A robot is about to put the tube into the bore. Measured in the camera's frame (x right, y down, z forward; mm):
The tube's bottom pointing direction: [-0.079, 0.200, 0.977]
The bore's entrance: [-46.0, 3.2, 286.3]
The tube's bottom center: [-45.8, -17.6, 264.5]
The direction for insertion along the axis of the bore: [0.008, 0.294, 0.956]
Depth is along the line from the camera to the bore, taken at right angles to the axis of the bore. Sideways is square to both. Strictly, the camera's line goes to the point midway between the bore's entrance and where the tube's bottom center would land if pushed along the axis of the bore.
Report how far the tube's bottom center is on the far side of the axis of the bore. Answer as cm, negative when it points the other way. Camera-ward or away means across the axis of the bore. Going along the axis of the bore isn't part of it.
1.16
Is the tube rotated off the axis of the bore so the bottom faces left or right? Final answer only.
Left
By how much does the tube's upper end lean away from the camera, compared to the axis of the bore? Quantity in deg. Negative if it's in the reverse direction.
-7
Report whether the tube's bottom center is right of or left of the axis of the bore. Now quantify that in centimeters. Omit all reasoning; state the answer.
0.68 cm right
